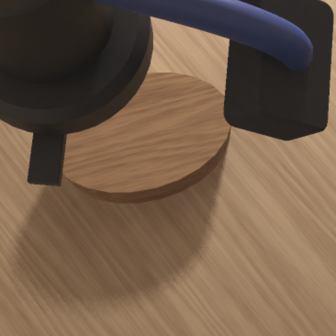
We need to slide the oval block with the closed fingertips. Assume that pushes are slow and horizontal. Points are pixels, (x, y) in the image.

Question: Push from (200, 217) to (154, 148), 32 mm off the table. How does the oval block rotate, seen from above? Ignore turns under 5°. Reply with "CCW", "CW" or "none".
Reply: none
